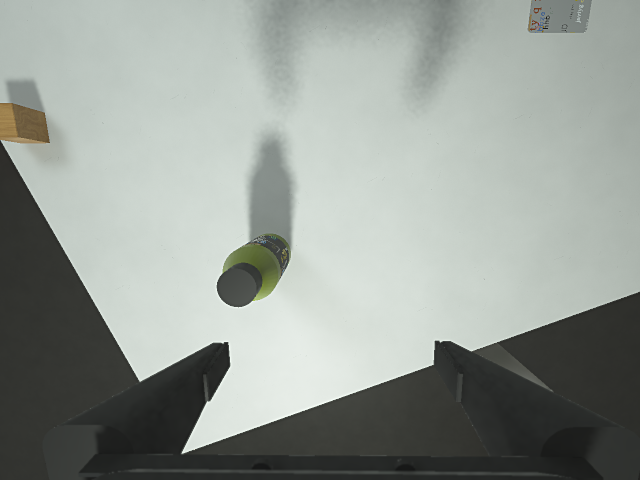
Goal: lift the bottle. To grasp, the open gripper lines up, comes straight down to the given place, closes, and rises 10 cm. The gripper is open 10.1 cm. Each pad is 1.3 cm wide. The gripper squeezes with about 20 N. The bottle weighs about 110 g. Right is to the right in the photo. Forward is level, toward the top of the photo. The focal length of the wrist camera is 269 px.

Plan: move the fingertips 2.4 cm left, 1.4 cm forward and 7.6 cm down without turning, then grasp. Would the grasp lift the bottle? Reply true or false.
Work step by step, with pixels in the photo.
Open fingertips: (233, 279) and (364, 278)
Their height above the table: 8.9 cm
Way in: a finger hits the bottle at (221, 298).
Answer: false
